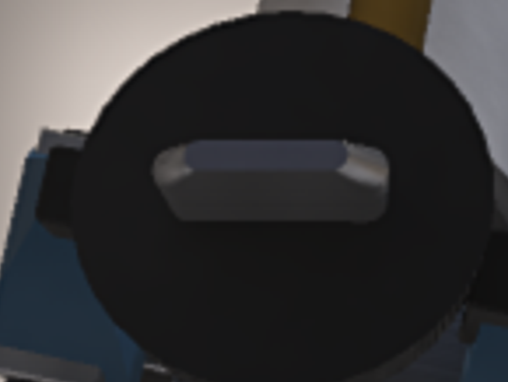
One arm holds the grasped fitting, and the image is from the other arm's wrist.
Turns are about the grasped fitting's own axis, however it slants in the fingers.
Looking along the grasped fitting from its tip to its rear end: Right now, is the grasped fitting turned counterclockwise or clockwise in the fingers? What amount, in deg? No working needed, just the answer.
11 deg counterclockwise
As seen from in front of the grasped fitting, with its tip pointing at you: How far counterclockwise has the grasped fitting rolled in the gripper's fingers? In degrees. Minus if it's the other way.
11
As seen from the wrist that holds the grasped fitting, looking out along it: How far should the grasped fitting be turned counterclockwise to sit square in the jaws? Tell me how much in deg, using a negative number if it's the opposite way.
11
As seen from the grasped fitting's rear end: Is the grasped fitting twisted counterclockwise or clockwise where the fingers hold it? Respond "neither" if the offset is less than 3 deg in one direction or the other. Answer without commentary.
Clockwise
